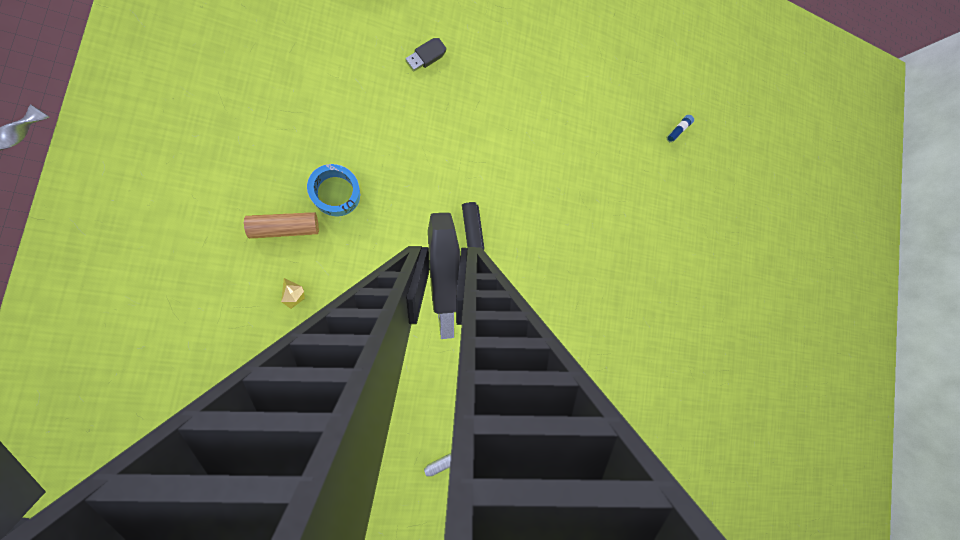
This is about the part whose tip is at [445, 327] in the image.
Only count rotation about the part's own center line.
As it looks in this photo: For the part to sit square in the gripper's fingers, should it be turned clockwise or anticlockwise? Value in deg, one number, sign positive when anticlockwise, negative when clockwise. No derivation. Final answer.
-10.3
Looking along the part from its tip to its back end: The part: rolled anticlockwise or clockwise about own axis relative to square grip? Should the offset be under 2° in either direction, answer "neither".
clockwise
